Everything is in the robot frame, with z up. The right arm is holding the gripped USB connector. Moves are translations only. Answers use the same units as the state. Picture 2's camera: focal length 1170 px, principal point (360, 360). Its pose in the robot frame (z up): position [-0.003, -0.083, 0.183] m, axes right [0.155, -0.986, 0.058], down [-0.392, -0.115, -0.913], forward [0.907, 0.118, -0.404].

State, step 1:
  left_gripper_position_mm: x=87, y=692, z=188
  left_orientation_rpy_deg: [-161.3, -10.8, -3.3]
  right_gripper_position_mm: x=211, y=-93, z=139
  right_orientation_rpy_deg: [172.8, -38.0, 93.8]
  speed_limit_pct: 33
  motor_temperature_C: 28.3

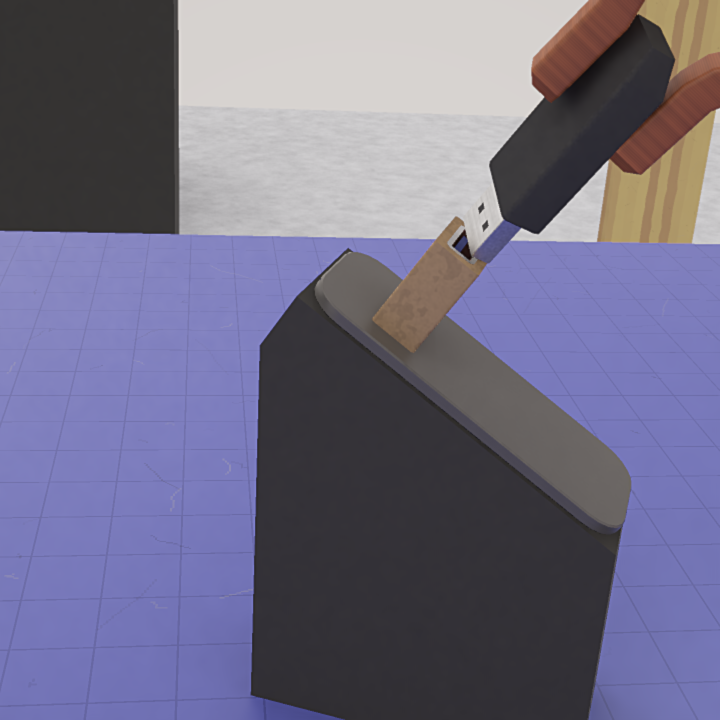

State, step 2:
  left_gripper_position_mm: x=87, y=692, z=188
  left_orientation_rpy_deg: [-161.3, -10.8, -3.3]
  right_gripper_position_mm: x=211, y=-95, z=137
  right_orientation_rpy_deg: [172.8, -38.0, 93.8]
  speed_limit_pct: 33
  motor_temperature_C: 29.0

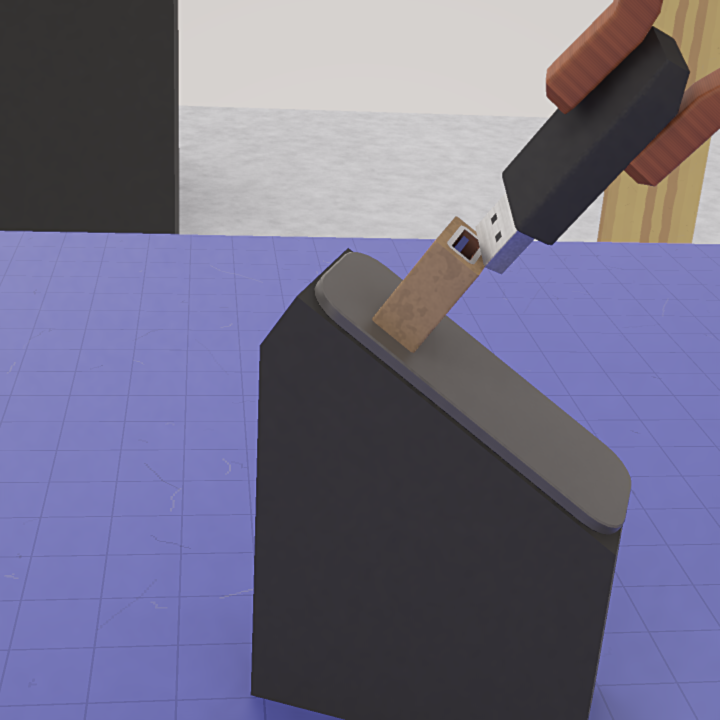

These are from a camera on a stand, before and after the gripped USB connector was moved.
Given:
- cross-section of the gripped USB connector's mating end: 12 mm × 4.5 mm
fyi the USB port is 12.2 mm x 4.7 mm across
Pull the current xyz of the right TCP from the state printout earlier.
x=211, y=-95, z=137
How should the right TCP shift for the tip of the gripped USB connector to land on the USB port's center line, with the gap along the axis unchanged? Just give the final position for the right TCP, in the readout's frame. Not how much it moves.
x=211, y=-92, z=139
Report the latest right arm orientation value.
[172.8, -38.0, 93.8]
